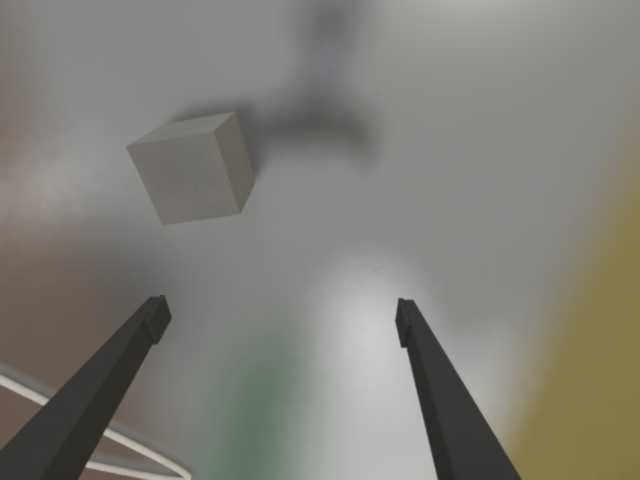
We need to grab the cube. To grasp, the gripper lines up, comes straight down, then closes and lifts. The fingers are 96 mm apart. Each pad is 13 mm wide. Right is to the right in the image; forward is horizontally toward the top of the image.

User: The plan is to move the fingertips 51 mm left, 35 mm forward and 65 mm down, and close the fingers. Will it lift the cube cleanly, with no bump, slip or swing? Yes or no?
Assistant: Yes

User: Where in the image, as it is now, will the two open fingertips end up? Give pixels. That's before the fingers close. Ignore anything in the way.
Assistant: [107, 171] and [286, 172]

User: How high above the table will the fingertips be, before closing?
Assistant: 28 mm

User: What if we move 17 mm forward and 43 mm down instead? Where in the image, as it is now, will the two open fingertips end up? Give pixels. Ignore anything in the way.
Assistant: [194, 222] and [386, 223]

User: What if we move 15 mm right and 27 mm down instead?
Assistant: [220, 269] and [417, 271]
